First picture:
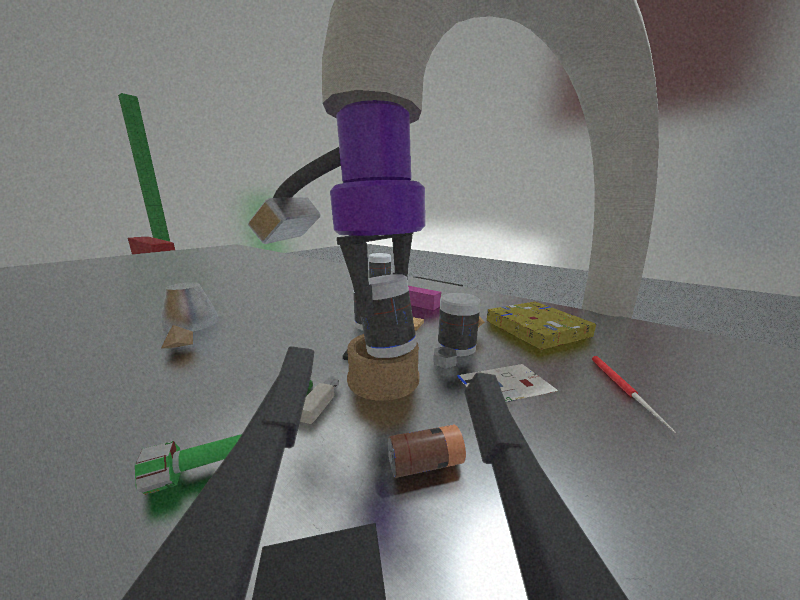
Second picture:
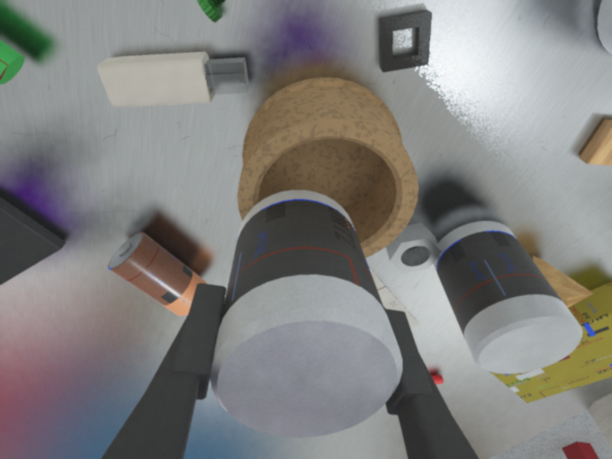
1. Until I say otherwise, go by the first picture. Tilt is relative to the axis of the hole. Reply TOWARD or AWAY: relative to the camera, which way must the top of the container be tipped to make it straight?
TOWARD

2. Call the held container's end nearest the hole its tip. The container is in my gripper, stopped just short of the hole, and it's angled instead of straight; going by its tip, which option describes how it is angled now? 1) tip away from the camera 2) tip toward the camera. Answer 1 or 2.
2

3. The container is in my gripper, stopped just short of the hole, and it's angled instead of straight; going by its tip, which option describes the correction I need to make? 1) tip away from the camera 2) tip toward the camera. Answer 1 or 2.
1

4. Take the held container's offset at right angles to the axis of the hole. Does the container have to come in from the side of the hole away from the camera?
No

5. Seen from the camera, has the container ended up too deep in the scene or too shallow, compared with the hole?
Too shallow

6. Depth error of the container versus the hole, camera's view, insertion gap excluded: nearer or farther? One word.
nearer

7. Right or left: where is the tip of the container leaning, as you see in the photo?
right

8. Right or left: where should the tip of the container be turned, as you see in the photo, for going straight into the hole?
left

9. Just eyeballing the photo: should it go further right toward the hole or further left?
It should go further left.
